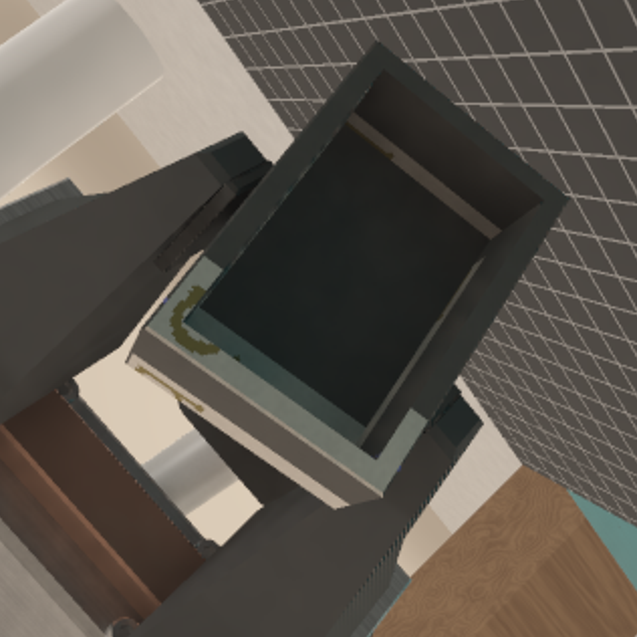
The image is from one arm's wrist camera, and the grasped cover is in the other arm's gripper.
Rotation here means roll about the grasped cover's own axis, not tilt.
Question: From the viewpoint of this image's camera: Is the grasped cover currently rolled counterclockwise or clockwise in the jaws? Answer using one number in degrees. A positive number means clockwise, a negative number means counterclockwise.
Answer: -14
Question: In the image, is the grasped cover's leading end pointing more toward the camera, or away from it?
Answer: Toward
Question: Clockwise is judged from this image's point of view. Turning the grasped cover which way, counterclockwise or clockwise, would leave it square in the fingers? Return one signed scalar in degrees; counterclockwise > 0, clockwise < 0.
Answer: -14
